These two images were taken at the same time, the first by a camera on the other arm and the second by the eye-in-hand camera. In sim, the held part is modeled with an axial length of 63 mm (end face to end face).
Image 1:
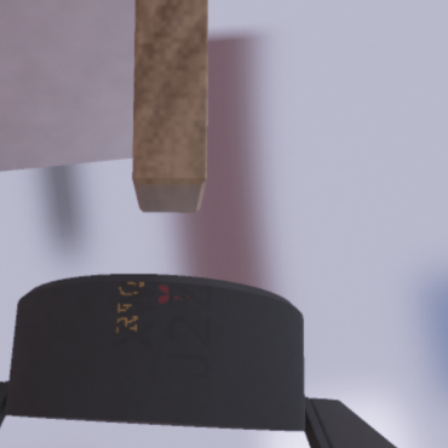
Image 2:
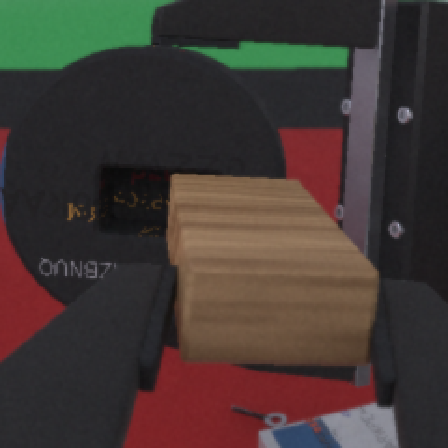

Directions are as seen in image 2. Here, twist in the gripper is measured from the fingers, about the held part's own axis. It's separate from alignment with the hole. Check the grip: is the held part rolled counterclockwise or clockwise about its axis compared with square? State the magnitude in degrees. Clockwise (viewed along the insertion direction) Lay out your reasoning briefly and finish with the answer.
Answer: Across its tip, its midline runs from (173, 206) to (291, 212)
Square in the fingers, that would run from (173, 208) to (292, 210)
So it's rolled about 2° clockwise
Answer: 2° clockwise

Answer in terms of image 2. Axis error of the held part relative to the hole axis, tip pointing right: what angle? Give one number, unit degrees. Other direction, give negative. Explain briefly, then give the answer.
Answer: Tip at (233, 209)
50 mm back along its center line: (268, 287)
If it were straight, that would be at (212, 274)
The difference has a component of 55.0 px right
At about 6.61 px/mm, that's 55.0 / 6.61 = 8.3 mm
Its tail end leans asin(8.3 / 50) = 10° that way, so its tip points left
Answer: -10

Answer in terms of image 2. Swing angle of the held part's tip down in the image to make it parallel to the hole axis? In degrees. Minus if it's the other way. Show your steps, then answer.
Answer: Tip at (233, 209)
50 mm back along its center line: (268, 287)
If it were straight, that would be at (212, 274)
The difference has a component of 14.2 px down in the image
At about 6.46 px/mm, that's 14.2 / 6.46 = 2.2 mm
Its tail end leans asin(2.2 / 50) = 3° that way, so its tip points up in the image
Answer: 3

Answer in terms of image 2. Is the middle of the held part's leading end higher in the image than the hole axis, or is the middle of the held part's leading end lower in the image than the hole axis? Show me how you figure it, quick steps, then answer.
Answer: Tip at (233, 209), hole at (159, 204)
Gap along the axis ≈ 18.9 mm
Pushed straight in, it lands at (238, 193)
Its miss has a component of 11.4 px up in the image
Scale that way ≈ 4.27 px/mm
Offset = 11.4 / 4.27 = 2.7 mm
Answer: Higher
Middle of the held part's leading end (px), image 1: (169, 200)
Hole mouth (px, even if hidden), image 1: (148, 304)
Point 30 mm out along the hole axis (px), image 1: (154, 187)
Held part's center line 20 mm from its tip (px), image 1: (170, 108)
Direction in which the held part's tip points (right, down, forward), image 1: [-0.02, 1.00, -0.08]
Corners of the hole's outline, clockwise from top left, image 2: (99, 166), (222, 174), (218, 241), (96, 234)
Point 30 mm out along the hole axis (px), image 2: (136, 233)
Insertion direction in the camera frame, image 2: [0.03, -0.10, 0.99]
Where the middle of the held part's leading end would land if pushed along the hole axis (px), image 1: (165, 286)

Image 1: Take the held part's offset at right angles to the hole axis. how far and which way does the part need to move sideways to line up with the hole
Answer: 3.6 mm left

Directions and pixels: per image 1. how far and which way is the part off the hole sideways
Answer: 3.6 mm right

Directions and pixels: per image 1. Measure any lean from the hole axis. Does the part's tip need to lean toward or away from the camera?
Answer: It needs to lean toward the camera.

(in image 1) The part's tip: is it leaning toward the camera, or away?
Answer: away
